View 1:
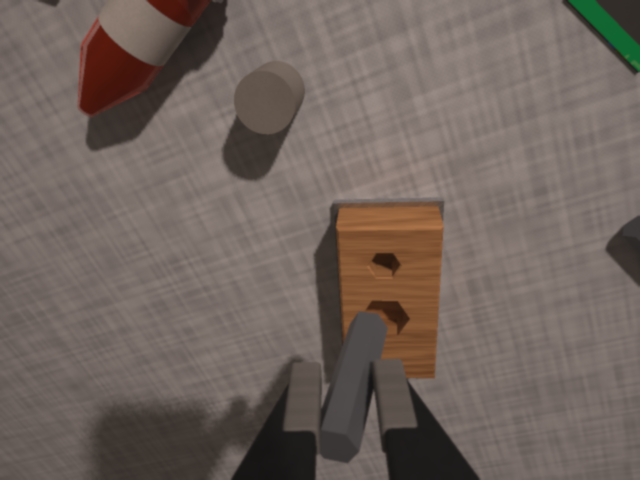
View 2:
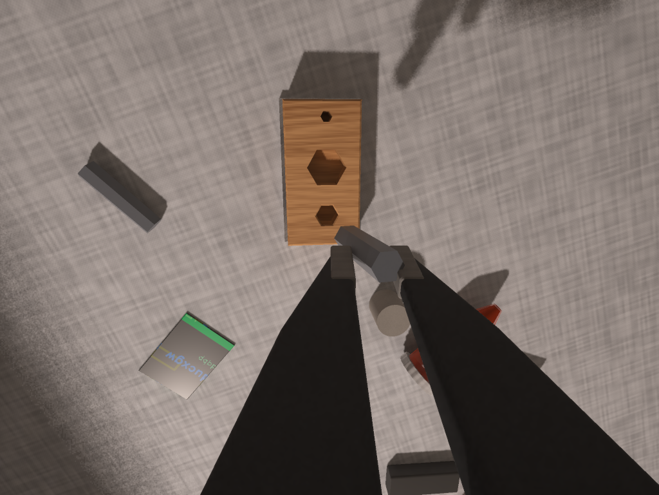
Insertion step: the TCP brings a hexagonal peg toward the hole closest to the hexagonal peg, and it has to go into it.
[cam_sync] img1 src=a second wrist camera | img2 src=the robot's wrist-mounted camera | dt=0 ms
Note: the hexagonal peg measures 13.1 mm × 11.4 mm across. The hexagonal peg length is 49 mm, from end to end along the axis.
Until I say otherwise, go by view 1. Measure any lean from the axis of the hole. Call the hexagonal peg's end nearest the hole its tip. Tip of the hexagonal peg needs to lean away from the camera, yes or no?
Yes
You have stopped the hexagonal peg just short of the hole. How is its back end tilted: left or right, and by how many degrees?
Left, 9°
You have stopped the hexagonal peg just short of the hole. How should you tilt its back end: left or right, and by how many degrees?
Right, 9°
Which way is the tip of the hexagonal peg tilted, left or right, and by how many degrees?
Right, 9 degrees
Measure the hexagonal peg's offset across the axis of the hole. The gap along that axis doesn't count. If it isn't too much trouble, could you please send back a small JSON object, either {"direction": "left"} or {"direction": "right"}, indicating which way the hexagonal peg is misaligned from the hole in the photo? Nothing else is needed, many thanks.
{"direction": "left"}
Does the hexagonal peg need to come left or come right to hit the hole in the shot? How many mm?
Right, 6 mm
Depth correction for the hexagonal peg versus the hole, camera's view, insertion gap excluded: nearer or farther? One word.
farther
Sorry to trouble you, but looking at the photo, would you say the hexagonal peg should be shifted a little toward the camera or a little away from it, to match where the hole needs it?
away
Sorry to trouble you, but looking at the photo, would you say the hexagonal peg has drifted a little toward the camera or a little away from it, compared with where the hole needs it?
toward
